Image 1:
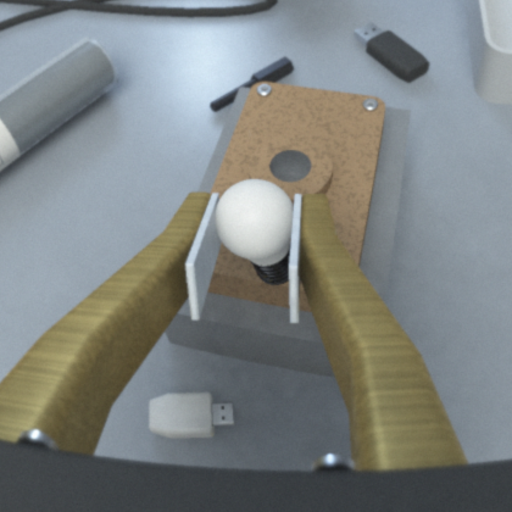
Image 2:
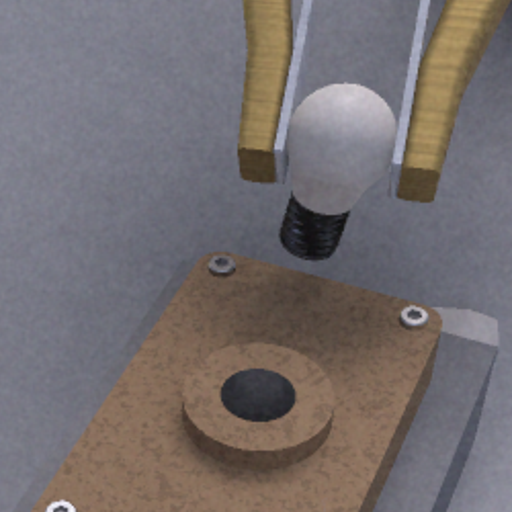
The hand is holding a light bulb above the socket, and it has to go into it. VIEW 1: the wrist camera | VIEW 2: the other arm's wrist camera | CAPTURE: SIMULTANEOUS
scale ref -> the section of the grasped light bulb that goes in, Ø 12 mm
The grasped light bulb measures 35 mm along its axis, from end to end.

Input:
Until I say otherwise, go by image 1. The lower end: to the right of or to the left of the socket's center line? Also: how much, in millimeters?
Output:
6.0 mm left
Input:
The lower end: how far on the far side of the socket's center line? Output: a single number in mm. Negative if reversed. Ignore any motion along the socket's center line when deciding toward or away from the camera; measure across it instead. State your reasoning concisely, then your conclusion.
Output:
Image 1: lower end at (277, 267), socket at (290, 165)
Image 2: lower end at (307, 242), socket at (258, 394)
Let g be the gap along the axis, d the offset away from image 1's camera, and s the offset to the right in image 1
s ≈ -6.0 mm
In image 1 it looks -28.4 mm out along the axis: 0.64 g + 0.77 d + 0.02 s = -28.4
In image 2 it looks 30.7 mm out along the axis: 0.7 g - 0.71 d + 0.03 s = 30.7
Solving: g = 3.7 mm, d = -39.8 mm
Answer: -39.8
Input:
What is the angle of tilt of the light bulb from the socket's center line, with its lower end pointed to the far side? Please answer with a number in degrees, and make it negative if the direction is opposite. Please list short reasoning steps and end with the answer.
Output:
Lower end at (277, 267)
30 mm back along its center line: (249, 207)
If it were straight, that would be at (271, 205)
The difference has a component of 0.1 px to the far side
At about 3.35 px/mm, that's 0.1 / 3.35 = 0.0 mm
Its back end leans asin(0.0 / 30) = 0° that way
Answer: 0
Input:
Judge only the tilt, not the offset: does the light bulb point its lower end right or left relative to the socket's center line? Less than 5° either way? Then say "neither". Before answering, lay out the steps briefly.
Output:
Lower end at (277, 267)
30 mm back along its center line: (249, 207)
If it were straight, that would be at (271, 205)
The difference has a component of 21.8 px left
At about 4.16 px/mm, that's 21.8 / 4.16 = 5.2 mm
Its back end leans asin(5.2 / 30) = 10° that way, so its lower end points right
Answer: right
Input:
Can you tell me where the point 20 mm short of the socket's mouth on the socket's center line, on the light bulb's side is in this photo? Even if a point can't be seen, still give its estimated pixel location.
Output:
(288, 123)
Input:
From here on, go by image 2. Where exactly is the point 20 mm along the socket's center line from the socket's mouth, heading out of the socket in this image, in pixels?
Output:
(264, 311)
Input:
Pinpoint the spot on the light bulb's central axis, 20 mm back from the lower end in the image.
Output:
(334, 160)
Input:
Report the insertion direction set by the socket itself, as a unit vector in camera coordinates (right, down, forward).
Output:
[0.06, 0.69, 0.72]
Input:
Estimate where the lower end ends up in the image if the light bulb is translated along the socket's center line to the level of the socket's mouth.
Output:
(305, 256)
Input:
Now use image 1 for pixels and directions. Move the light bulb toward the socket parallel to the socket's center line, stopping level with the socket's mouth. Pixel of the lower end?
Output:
(278, 274)
